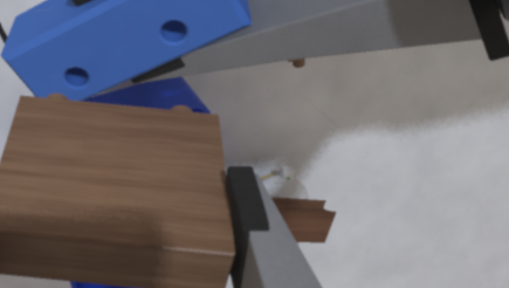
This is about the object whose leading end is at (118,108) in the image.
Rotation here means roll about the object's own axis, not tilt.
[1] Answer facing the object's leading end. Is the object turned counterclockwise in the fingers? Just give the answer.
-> Yes
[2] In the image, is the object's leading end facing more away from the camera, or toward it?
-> Away
